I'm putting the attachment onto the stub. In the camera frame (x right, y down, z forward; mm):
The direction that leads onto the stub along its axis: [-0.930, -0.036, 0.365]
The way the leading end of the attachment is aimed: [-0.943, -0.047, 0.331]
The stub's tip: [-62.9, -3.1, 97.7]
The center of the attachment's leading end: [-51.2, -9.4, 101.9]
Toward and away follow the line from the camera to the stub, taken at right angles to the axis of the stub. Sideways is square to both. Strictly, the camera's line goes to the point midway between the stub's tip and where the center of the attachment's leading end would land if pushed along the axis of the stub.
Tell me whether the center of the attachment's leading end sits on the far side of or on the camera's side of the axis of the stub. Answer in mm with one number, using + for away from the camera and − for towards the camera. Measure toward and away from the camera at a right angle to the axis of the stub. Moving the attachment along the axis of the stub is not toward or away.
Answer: 8.5

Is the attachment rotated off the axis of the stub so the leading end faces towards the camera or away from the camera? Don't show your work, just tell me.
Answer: towards

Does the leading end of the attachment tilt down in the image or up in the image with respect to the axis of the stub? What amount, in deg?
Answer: 1° up

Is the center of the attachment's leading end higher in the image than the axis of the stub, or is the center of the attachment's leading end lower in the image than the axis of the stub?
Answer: higher
